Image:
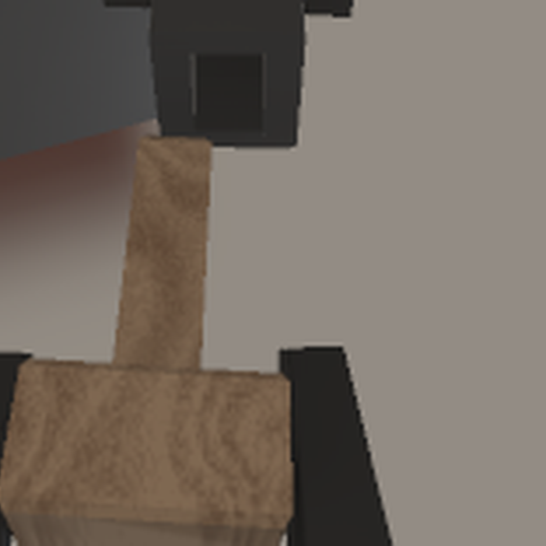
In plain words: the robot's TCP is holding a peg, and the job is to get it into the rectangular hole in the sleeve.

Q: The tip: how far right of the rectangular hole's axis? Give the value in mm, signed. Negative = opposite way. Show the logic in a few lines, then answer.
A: Tip at (175, 168), rectangular hole at (227, 94)
Gap along the axis ≈ 7.9 mm
Pushed straight in, it lands at (178, 120)
Its miss has a component of 48.8 px left
Scale that way ≈ 6.1 px/mm
Offset = 48.8 / 6.1 = 8.0 mm
So: -8.0

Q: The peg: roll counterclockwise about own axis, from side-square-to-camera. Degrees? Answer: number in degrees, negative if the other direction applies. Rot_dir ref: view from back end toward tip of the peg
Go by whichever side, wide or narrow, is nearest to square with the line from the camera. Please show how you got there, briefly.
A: Across its tip, its midline runs from (147, 167) to (202, 170)
Square to the camera, that would run from (147, 166) to (202, 170)
So it's rolled about 1° counterclockwise
So: 1

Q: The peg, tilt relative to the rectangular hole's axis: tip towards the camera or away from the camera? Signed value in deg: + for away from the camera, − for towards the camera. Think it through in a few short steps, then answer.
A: If it were straight, the peg would be seen about 66° from end-on
It's seen about 66° from end-on
Its back end leans 66 - 66 = 0°
So: 0

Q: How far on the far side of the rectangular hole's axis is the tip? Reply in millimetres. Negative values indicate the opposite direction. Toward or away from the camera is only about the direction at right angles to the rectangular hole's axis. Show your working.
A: Tip at (175, 168), rectangular hole at (227, 94)
Gap along the axis ≈ 7.9 mm
Pushed straight in, it lands at (178, 120)
Its miss has a component of 27.3 px away from the camera
Scale that way ≈ 3.11 px/mm
Offset = 27.3 / 3.11 = 8.8 mm
So: 8.8

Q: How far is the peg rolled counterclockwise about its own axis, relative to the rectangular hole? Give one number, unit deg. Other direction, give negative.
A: -3

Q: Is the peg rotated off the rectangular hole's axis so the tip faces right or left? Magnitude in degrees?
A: Right, 1°
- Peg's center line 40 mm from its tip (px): (147, 502)
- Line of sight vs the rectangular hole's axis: 62°
